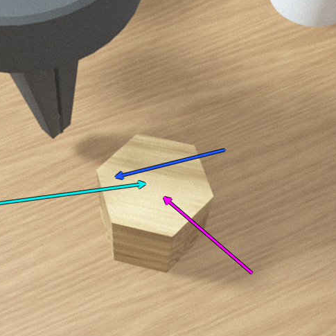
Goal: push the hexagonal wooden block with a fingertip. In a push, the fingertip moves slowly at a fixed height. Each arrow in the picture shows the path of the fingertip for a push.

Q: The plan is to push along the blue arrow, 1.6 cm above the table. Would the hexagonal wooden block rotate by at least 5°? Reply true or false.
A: true
